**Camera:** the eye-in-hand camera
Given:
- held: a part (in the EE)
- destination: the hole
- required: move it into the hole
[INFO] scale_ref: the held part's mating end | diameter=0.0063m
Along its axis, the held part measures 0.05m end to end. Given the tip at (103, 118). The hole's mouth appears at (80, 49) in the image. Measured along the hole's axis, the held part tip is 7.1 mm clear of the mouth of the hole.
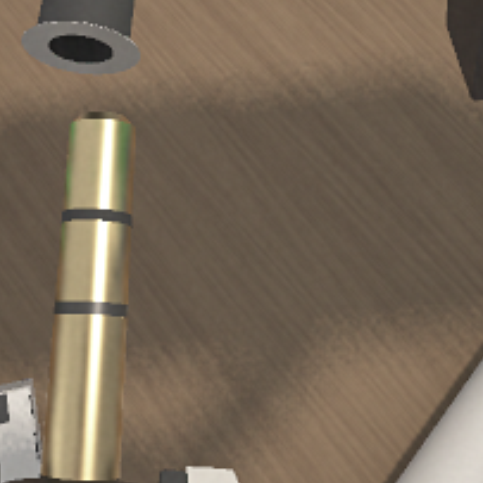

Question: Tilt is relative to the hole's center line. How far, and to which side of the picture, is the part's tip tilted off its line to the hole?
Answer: 4° to the left
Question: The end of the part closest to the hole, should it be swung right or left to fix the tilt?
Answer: It should be swung right.
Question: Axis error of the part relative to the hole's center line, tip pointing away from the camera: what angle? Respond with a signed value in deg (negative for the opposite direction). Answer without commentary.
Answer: -4
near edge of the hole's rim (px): (82, 35)
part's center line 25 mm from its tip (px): (84, 416)
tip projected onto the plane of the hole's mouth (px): (112, 51)
